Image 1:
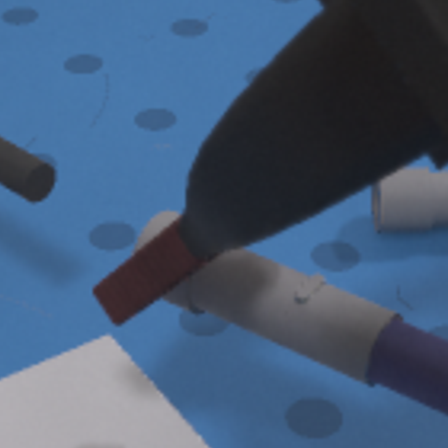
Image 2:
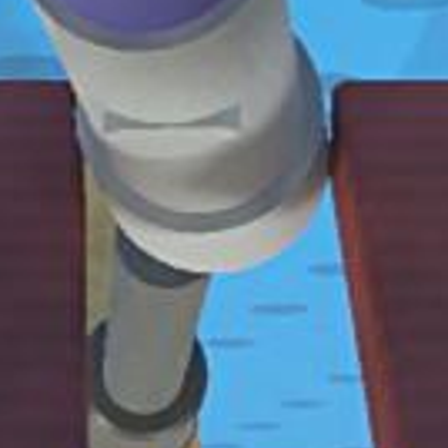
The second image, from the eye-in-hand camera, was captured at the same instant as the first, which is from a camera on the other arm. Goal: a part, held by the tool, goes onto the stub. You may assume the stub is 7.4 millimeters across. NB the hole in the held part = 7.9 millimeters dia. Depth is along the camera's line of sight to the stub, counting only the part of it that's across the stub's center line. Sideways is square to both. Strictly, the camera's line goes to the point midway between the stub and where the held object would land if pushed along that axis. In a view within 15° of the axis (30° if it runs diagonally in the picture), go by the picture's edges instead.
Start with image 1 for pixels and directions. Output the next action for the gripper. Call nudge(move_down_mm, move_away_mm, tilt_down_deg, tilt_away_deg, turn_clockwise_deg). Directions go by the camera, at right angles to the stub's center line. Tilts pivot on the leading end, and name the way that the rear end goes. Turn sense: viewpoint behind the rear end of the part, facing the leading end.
nudge(0.1, 2.4, 6, -5, 0)
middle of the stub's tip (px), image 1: (40, 183)
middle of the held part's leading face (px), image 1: (155, 249)
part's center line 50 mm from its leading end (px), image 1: (436, 372)
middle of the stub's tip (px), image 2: (167, 235)
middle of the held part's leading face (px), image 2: (214, 158)
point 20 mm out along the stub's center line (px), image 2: (180, 167)
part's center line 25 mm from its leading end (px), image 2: (176, 36)
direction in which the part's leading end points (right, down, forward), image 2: [0.13, 0.42, 0.90]
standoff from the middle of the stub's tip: 30.0 mm
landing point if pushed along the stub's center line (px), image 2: (190, 262)
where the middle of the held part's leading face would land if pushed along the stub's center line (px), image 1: (32, 178)

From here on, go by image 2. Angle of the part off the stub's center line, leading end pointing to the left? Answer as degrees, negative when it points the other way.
-7

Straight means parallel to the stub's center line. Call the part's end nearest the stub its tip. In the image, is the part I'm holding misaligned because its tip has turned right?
Yes
